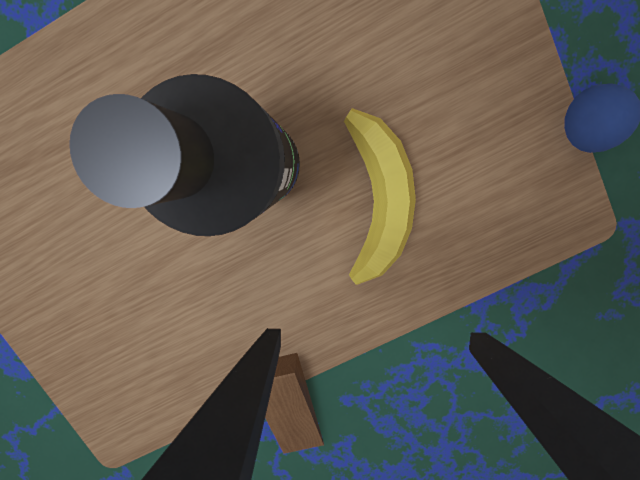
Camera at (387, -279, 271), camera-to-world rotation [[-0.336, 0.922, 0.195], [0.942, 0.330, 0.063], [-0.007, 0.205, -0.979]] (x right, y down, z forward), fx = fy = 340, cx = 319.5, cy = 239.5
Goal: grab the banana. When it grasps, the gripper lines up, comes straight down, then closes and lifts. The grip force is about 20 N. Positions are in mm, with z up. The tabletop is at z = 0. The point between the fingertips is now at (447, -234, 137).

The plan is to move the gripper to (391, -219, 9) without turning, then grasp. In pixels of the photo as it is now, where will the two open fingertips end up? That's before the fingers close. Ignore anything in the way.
(341, 199) and (447, 201)

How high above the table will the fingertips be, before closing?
9 mm

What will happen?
It's held firmly, and lifts cleanly.

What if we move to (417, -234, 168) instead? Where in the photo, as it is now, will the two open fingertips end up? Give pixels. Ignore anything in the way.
(297, 305) and (550, 310)

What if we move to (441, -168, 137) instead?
(428, 372) and (613, 376)

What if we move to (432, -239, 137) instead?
(279, 301) and (472, 305)

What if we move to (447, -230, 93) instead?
(297, 301) and (443, 303)

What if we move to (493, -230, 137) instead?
(257, 427) and (435, 430)

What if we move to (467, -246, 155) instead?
(230, 394) and (439, 399)

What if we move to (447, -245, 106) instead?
(267, 301) and (424, 304)

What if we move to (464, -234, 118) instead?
(274, 348) and (438, 351)
